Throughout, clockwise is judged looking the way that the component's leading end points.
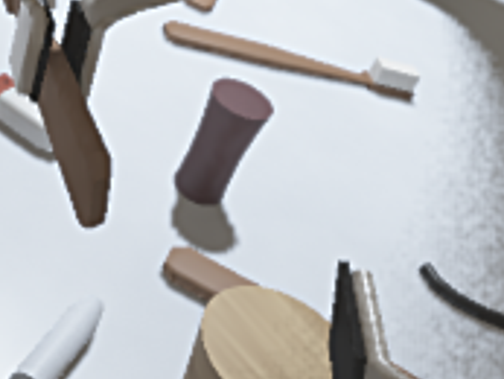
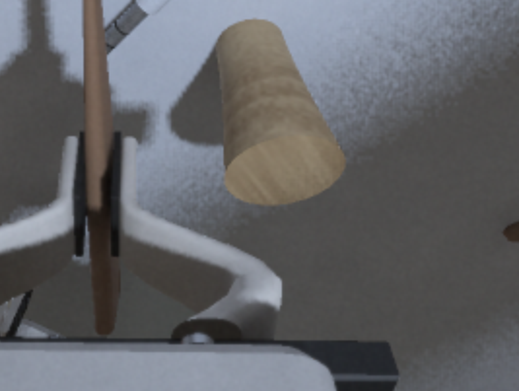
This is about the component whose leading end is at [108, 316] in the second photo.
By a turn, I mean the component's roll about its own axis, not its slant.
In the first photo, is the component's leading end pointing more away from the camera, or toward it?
toward

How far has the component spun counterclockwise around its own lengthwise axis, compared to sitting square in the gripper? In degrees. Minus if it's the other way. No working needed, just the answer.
-6.7

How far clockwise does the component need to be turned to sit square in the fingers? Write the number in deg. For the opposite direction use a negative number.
-6.7
